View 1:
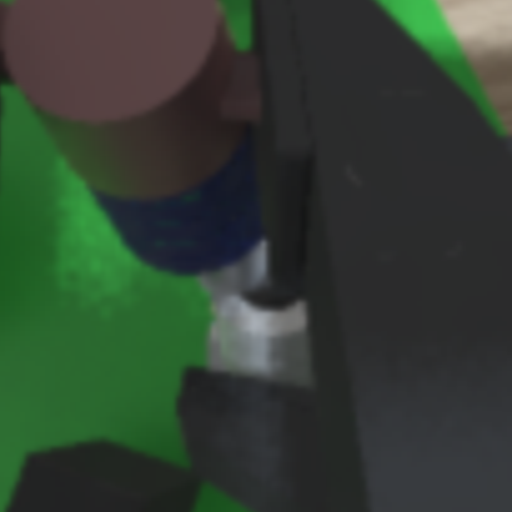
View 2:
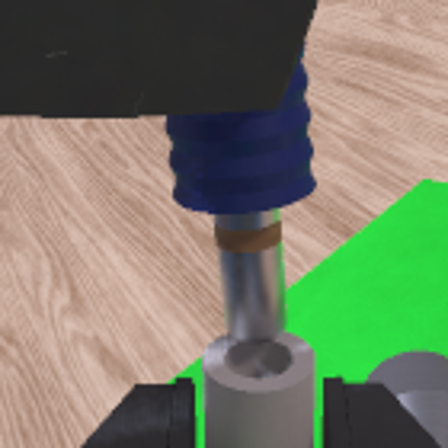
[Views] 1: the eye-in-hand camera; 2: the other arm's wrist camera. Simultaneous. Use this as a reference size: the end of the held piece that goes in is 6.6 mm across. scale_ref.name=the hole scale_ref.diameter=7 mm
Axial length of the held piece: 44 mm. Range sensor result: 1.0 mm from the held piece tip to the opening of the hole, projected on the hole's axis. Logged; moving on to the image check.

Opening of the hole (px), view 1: (273, 277)
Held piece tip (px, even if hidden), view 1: (232, 267)
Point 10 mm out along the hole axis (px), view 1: (267, 228)
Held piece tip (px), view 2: (257, 331)
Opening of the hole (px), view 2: (258, 358)
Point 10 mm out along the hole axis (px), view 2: (258, 272)
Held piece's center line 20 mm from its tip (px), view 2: (240, 146)
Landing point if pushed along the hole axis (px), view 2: (257, 338)
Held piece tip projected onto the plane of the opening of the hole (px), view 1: (233, 271)

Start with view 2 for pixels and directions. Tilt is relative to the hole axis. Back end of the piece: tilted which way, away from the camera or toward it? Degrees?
Away from the camera, 6°

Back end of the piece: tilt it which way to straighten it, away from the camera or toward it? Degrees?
Toward the camera, 6°

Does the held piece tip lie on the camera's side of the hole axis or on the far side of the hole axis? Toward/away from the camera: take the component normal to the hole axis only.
Far side

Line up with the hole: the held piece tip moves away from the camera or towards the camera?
Towards
